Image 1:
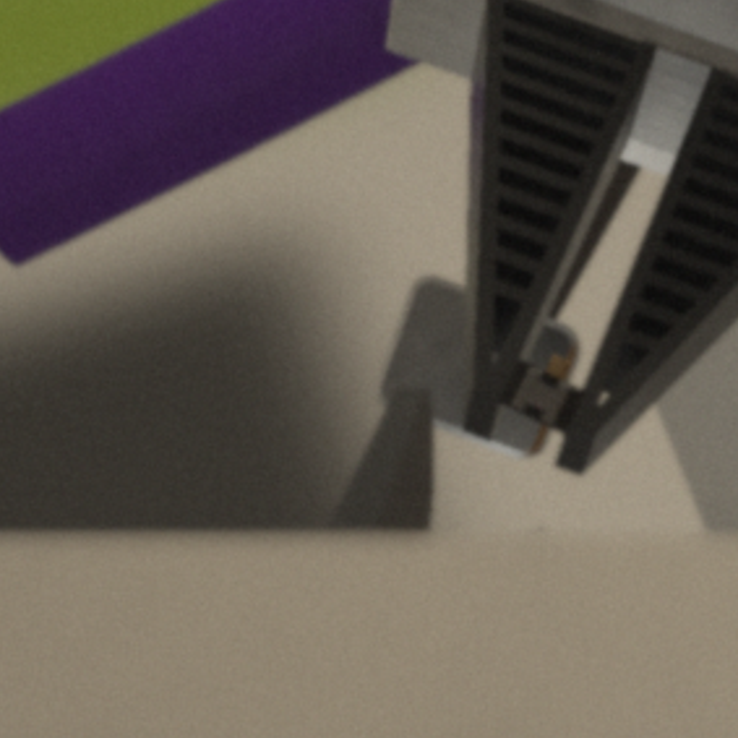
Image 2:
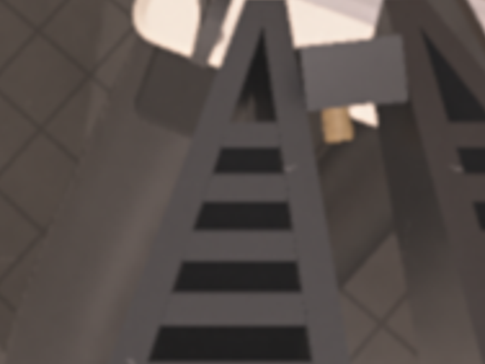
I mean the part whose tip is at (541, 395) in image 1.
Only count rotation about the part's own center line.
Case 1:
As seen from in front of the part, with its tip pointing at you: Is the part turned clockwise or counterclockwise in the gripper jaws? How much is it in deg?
clockwise, 5.9°
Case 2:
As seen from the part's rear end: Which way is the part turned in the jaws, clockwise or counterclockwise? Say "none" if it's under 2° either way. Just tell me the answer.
counterclockwise
